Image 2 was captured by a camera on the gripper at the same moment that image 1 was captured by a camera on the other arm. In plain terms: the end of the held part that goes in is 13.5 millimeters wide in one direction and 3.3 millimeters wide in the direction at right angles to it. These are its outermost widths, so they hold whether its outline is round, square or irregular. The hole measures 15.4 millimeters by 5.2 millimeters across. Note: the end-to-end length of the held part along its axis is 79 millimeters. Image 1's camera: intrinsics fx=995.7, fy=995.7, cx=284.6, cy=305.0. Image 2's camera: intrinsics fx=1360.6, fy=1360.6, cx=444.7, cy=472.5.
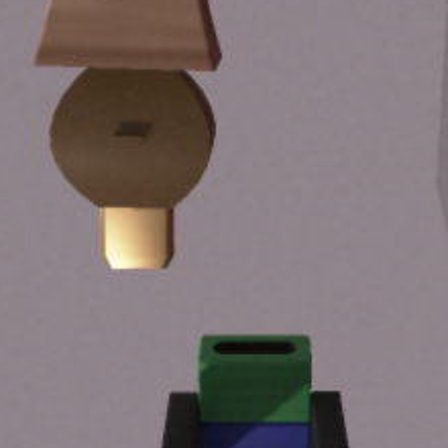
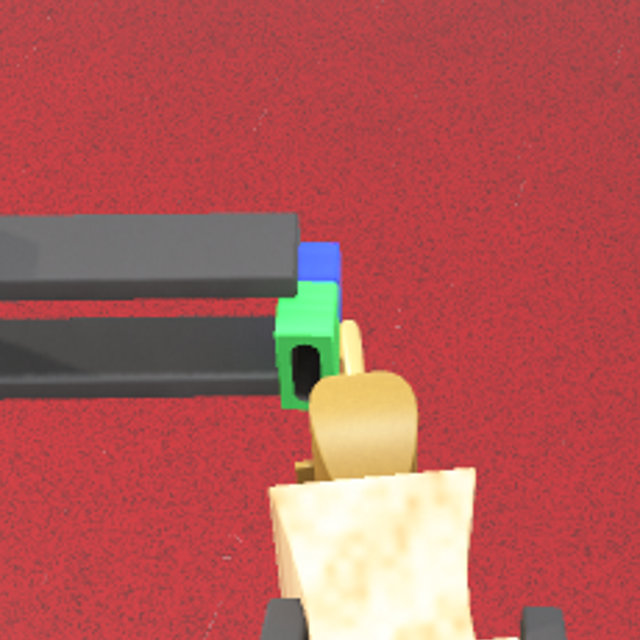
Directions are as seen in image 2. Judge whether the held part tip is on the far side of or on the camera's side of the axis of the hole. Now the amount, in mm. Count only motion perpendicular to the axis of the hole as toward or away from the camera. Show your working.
Image 2: tip at [348, 343], hole at [306, 374]
Image 1: tip at [137, 265], hole at [254, 347]
Let g be the gap along the axis, d the offset away from image 2's camera, and s the offset to the right in image 2
s ≈ 6.7 mm
In image 2 it looks -5.4 mm out along the axis: 0.75 g + 0.66 d - 0.01 s = -5.4
In image 1 it looks -21.5 mm across the axis (right is positive): 1.0 d + 0.1 s = -21.5
Solving: g = 12.4 mm, d = -22.2 mm
=> 22.2 mm to the camera's side

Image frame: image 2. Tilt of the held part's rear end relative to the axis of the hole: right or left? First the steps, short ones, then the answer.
Tip at [348, 343]
50 mm back along its center line: [384, 614]
If it were straight, that would be at [333, 612]
The difference has a component of 50.7 px right
At about 7.27 px/mm, that's 50.7 / 7.27 = 7.0 mm
Its rear end leans asin(7.0 / 50) = 8° that way, so its tip points left
=> right

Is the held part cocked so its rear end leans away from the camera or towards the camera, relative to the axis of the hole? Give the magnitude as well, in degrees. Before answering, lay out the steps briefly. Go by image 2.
If it were straight, the held part would be seen about 47° from end-on
It's seen about 49° from end-on
Its rear end leans 49 - 47 = 2° away from the camera, so its tip points towards the camera
=> 2 degrees away
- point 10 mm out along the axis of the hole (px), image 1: [254, 298]
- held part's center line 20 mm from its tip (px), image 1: [136, 158]
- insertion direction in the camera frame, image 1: [-0.01, 0.89, 0.45]
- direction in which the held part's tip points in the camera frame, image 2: [-0.14, -0.80, 0.58]
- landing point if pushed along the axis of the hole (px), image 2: [352, 287]
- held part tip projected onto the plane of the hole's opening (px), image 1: [141, 326]

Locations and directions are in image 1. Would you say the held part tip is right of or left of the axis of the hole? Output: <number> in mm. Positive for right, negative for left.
-20.8

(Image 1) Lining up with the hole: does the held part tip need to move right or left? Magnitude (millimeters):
20.8 mm right
